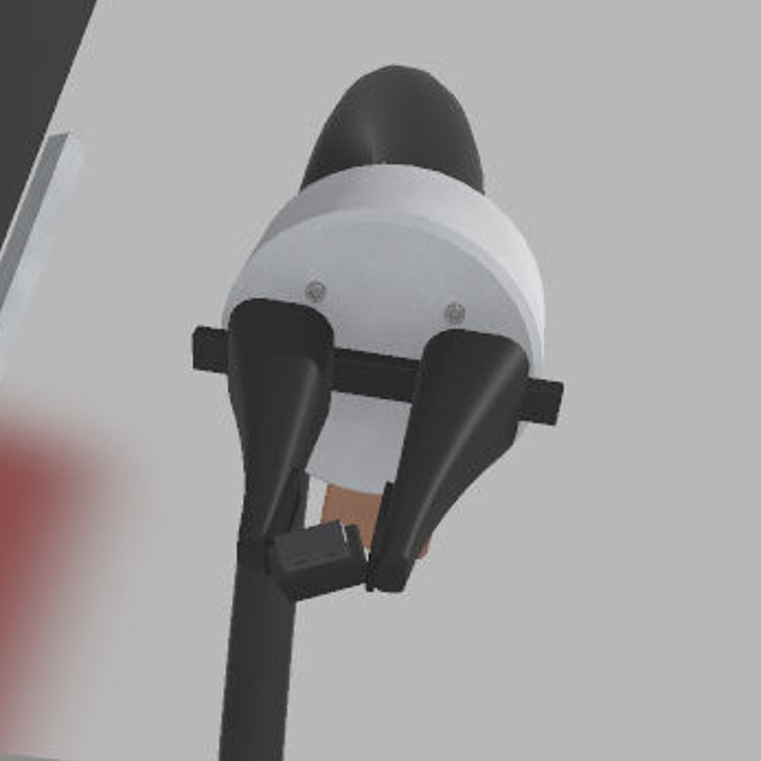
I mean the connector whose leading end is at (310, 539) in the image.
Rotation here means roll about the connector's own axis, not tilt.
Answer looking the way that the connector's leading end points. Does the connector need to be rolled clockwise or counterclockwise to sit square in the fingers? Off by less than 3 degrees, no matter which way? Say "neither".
counterclockwise
